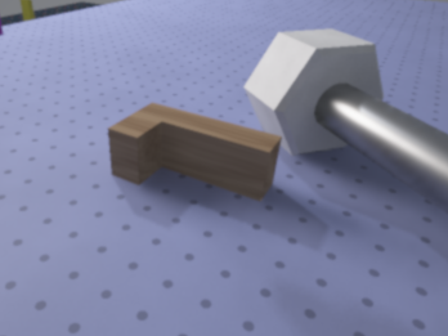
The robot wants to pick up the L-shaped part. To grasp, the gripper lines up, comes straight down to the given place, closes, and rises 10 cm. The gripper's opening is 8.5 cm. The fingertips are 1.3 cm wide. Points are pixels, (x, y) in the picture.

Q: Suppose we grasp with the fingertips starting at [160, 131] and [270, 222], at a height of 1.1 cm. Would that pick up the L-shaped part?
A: No.
